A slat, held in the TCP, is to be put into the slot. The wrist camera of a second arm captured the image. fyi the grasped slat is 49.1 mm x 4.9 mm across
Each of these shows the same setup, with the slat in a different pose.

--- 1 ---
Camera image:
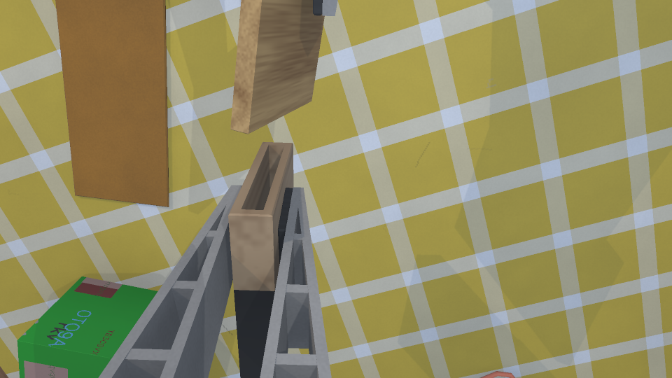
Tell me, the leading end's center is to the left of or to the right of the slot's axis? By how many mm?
3.8 mm right
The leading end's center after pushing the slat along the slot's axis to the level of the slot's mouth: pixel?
(278, 169)
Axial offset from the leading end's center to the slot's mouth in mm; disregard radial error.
17.9 mm

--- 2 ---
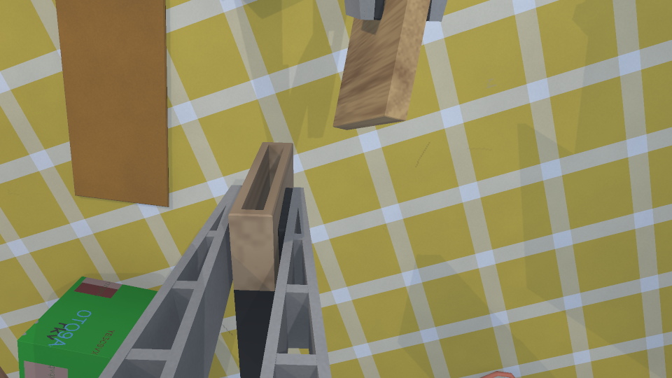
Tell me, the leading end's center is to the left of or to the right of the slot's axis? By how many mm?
27.0 mm right
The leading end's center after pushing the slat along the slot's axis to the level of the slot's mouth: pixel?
(357, 193)
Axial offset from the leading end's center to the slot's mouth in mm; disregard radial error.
20.3 mm

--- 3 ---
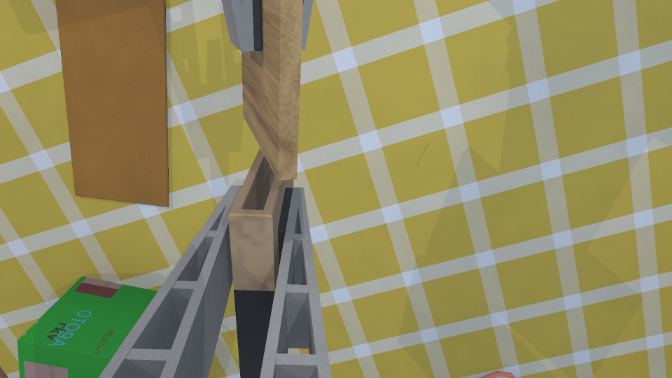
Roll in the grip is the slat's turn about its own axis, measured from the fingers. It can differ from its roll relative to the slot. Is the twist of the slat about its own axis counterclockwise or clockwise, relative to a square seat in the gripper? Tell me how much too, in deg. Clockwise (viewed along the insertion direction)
0°
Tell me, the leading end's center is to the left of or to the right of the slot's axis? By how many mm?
0.2 mm right
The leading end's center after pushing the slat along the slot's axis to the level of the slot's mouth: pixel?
(267, 171)
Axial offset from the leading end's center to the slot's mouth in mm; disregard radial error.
9.1 mm

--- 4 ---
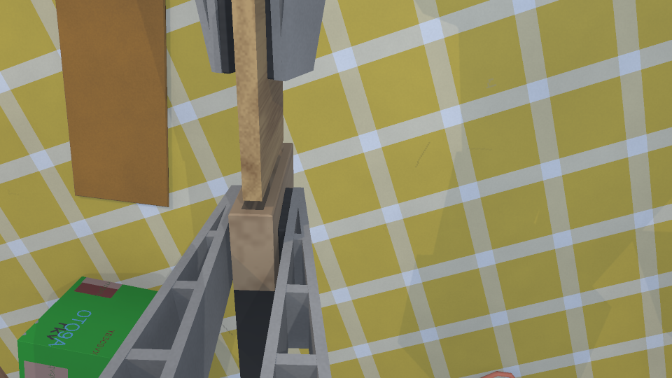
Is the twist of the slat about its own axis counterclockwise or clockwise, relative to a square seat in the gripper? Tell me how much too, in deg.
22° counterclockwise
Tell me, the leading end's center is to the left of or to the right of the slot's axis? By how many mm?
0.1 mm right
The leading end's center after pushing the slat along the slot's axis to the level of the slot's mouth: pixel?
(266, 171)
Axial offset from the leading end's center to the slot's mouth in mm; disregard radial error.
1.9 mm

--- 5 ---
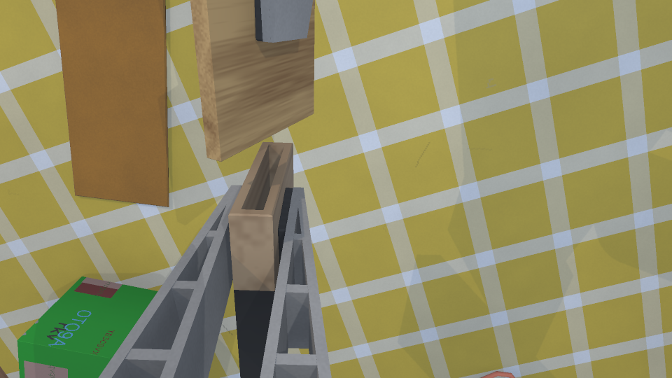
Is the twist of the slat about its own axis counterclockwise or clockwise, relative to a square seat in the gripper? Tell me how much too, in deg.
0°
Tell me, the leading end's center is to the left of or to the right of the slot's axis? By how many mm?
0.6 mm right
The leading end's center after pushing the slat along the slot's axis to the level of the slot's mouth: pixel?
(268, 164)
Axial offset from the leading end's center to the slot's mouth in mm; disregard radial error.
10.4 mm

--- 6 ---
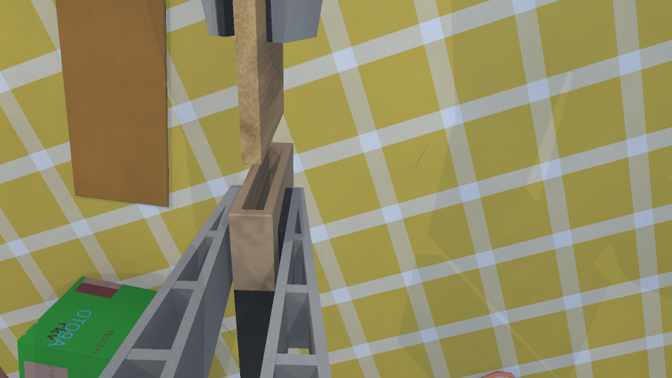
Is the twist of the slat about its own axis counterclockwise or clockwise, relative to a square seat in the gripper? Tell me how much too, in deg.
26° counterclockwise
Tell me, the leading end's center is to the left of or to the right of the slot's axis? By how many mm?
0.3 mm right
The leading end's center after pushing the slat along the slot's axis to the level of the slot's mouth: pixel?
(267, 167)
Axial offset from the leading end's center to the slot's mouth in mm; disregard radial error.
11.0 mm

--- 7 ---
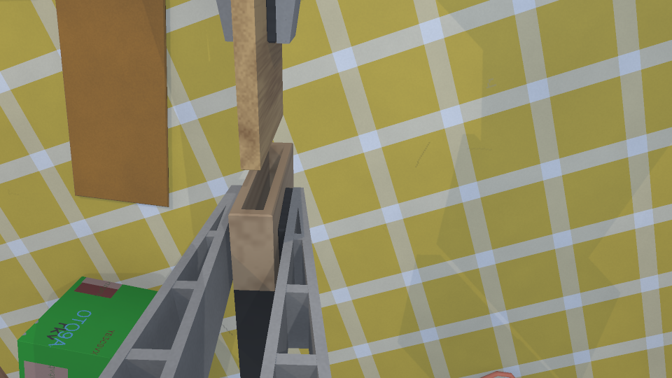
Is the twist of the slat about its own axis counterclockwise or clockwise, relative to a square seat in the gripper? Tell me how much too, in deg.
0°
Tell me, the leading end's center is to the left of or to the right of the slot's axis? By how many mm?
0.0 mm
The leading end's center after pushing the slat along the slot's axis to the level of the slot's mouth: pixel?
(266, 171)
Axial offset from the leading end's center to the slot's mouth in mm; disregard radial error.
10.8 mm
